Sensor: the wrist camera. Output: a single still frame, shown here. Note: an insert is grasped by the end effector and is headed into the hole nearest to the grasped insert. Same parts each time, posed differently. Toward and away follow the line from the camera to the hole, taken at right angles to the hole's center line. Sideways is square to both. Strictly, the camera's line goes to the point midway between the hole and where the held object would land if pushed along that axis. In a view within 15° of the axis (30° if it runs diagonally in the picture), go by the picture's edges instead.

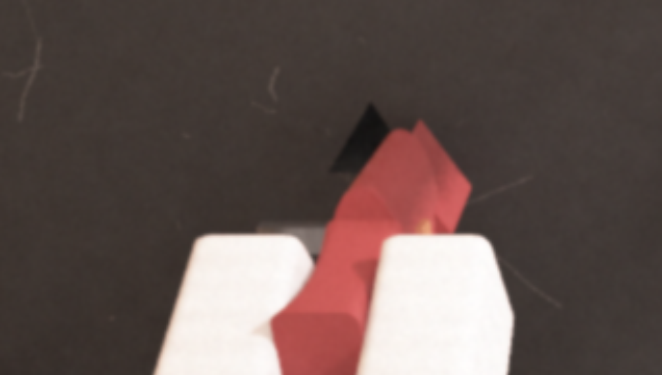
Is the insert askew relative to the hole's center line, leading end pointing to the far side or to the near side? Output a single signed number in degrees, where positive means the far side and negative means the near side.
-1

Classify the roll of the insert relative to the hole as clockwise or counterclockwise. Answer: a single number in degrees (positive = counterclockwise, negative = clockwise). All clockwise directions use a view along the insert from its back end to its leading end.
+4

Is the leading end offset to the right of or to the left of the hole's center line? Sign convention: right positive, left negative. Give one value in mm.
+6

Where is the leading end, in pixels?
(426, 163)

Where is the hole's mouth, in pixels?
(373, 150)

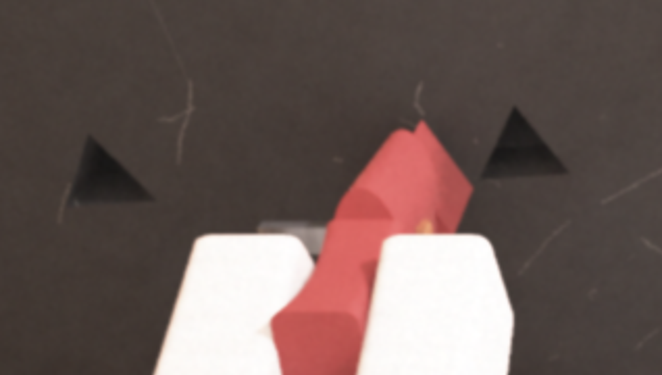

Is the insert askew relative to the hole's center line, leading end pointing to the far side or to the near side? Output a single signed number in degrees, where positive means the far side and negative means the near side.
0

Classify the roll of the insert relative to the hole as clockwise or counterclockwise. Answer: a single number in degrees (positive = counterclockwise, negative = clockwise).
-3

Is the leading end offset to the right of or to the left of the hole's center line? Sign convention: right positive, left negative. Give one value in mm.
-10

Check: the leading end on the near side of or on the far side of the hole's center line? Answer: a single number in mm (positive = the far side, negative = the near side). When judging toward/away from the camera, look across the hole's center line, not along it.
+5

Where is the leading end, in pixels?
(427, 164)

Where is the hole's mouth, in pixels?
(521, 153)

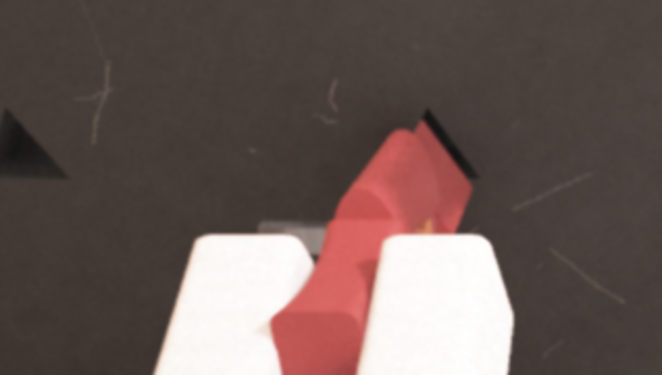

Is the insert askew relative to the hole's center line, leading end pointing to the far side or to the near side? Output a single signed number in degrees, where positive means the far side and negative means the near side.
0

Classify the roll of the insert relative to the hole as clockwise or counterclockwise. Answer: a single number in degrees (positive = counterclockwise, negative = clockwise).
0

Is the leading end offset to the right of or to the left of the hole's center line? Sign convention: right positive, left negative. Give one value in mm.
0

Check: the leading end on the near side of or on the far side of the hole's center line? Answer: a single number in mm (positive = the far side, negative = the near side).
0

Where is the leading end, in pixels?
(427, 164)

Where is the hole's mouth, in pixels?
(432, 155)

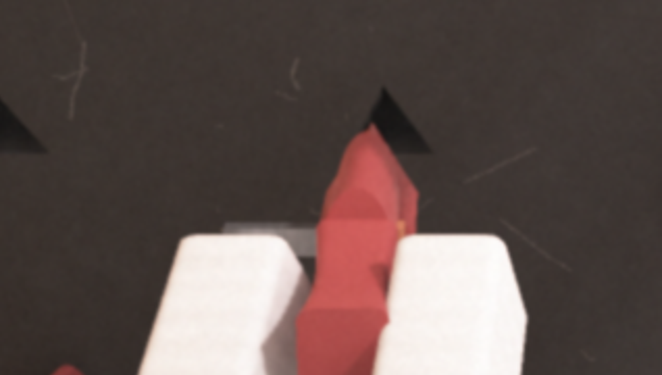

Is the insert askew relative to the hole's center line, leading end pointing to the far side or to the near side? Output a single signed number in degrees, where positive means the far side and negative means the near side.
+7

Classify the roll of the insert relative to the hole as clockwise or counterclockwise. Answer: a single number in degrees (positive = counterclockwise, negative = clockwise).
-7

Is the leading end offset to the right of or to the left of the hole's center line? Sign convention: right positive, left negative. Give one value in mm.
+1

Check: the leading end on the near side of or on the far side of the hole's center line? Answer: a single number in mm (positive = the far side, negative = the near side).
-2

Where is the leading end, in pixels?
(372, 167)

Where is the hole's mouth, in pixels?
(388, 131)

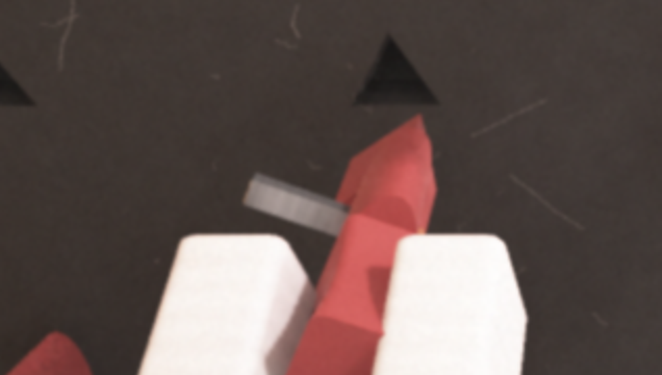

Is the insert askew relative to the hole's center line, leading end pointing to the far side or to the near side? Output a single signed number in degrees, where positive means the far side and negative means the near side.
-1

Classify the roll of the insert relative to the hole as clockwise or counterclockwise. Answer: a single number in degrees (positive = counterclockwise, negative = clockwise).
-27

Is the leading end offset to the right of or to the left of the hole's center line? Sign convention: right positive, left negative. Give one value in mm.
+5

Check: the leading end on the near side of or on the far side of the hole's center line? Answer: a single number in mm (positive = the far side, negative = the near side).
+3

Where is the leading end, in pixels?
(403, 152)

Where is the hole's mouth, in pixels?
(393, 81)

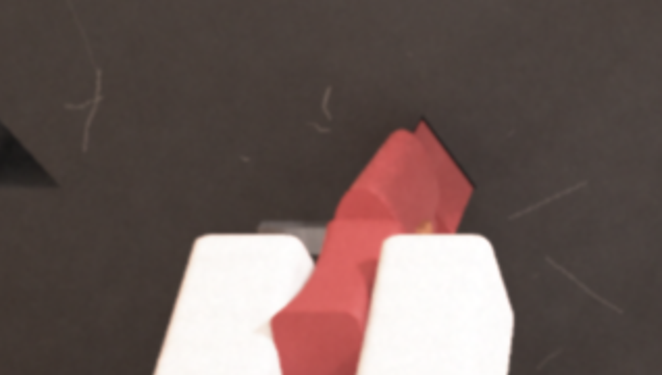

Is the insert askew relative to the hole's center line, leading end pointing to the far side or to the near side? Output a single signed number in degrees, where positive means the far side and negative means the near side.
0

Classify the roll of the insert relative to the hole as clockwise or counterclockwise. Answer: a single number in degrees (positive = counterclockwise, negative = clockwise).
0

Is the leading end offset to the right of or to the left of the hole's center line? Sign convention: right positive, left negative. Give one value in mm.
0

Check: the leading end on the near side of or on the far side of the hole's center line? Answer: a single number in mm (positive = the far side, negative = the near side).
0

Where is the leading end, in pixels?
(427, 164)

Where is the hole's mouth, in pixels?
(428, 164)

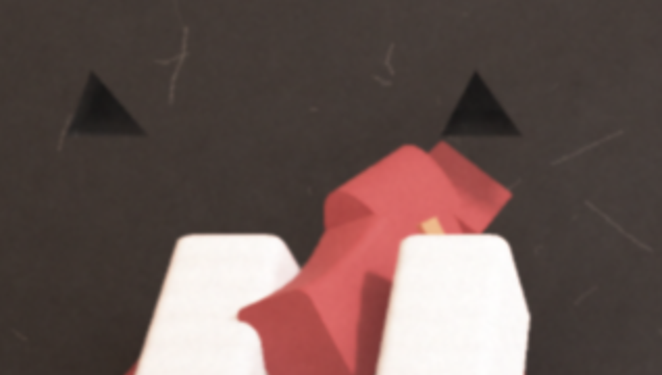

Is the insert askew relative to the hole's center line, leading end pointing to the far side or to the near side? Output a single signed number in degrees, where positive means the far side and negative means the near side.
+1

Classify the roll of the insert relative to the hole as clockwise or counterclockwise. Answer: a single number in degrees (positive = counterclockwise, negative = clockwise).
+23

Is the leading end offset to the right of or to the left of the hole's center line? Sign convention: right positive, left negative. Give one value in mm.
+2

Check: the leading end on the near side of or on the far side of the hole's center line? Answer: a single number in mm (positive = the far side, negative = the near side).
+1

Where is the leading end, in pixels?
(464, 184)

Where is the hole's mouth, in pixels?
(479, 114)

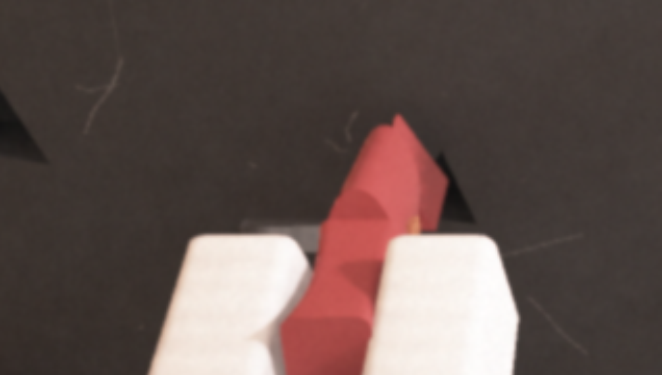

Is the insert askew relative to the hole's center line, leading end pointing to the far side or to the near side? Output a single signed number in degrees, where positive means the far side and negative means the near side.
0

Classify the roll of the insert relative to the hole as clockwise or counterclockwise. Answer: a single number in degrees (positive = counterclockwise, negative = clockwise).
+10

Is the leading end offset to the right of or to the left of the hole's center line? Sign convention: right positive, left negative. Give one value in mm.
-5

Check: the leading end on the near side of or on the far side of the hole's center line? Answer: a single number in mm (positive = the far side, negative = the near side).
-6

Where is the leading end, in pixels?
(402, 157)

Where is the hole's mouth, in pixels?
(435, 196)
